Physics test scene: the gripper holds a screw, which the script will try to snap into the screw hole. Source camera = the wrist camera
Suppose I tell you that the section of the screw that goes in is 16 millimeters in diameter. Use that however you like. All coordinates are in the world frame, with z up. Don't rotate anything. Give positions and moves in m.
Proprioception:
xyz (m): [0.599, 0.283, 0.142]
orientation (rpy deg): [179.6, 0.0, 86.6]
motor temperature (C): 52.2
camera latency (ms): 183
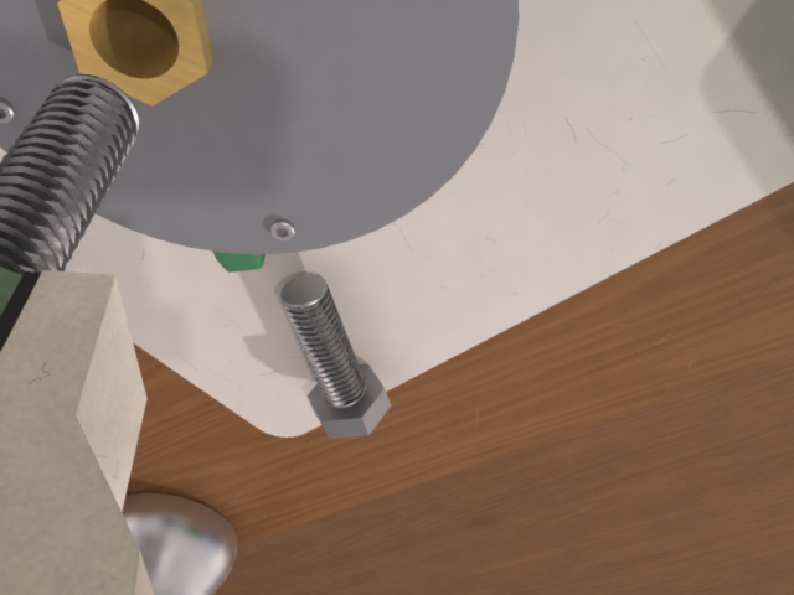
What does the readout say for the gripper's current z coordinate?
0.142
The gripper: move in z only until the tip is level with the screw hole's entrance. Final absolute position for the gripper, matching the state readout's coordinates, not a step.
[0.599, 0.283, 0.119]
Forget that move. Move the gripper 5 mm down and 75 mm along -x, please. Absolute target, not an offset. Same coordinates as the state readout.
[0.524, 0.283, 0.137]
